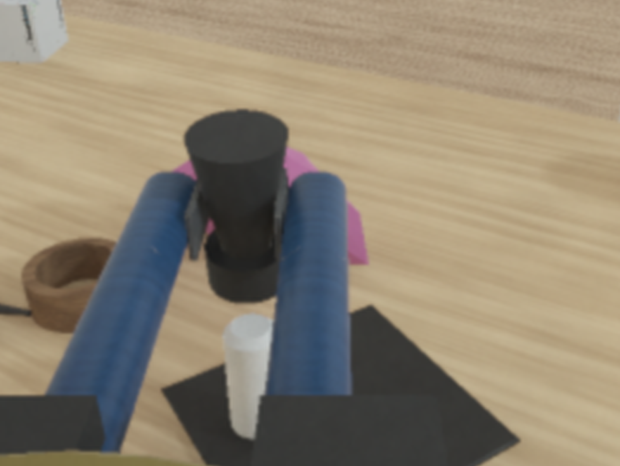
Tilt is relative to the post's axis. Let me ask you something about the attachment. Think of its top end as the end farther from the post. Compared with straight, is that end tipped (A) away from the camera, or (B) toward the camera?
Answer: B
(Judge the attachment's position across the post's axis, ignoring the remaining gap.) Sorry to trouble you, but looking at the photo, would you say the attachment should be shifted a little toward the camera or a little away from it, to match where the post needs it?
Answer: toward
